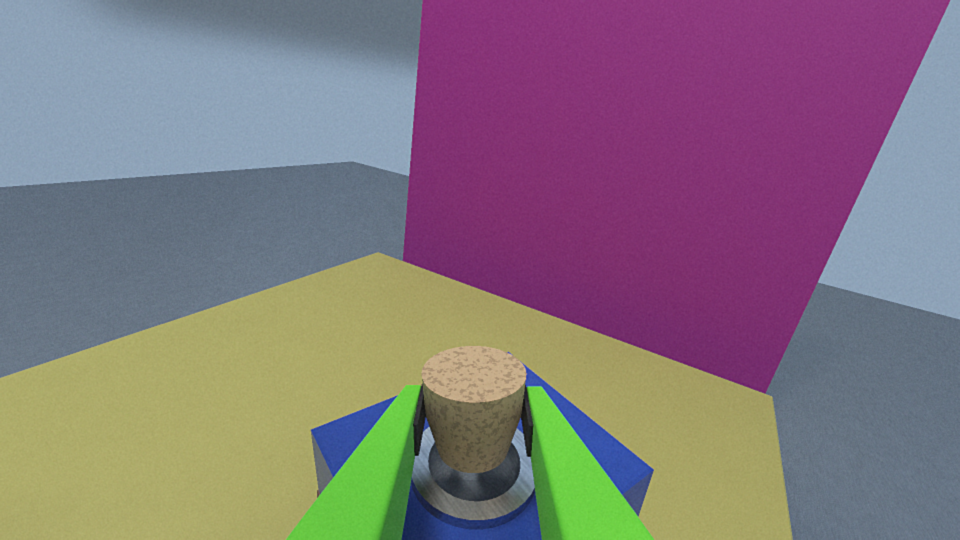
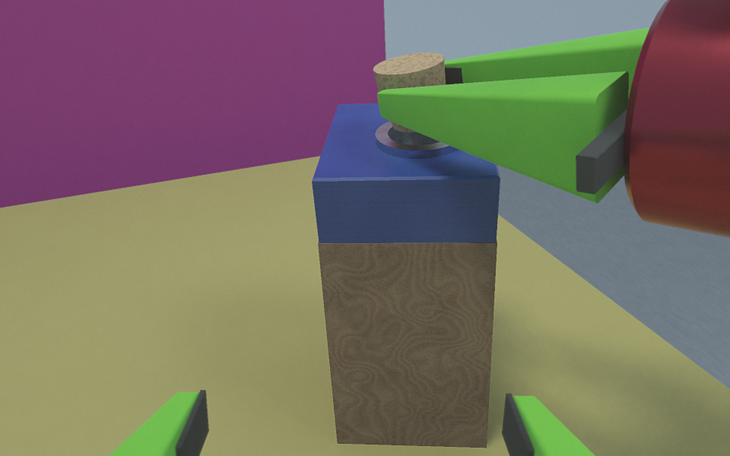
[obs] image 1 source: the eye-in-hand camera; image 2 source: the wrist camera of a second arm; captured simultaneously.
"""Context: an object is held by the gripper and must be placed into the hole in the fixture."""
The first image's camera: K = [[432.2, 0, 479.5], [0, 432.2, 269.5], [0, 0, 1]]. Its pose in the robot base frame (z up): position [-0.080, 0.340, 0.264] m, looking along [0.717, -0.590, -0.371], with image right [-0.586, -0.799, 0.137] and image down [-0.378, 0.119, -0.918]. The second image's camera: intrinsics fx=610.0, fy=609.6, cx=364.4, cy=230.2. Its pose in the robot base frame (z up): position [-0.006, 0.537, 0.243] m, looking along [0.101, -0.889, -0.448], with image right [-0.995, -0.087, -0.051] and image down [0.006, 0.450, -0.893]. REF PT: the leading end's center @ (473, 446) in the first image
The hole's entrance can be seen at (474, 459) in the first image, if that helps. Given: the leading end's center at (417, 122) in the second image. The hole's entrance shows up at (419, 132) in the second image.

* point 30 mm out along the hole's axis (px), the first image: (481, 384)
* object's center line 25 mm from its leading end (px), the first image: (473, 377)
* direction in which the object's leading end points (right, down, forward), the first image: [-0.02, 0.95, 0.31]
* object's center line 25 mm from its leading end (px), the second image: (409, 68)
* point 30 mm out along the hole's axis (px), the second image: (419, 66)
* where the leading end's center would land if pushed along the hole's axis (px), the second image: (417, 132)
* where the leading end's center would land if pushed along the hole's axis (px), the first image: (472, 457)
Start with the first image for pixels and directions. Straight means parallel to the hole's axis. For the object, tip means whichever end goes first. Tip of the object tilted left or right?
Right
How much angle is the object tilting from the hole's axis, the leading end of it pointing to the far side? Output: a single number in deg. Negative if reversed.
-7
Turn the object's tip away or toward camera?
away
